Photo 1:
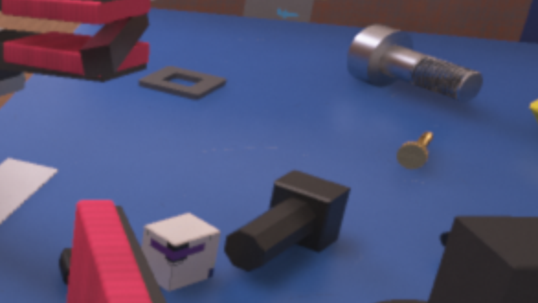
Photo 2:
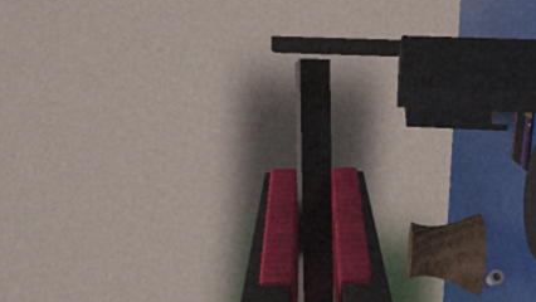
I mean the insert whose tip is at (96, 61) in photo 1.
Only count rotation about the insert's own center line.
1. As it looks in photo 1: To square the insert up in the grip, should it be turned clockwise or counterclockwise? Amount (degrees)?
11° clockwise
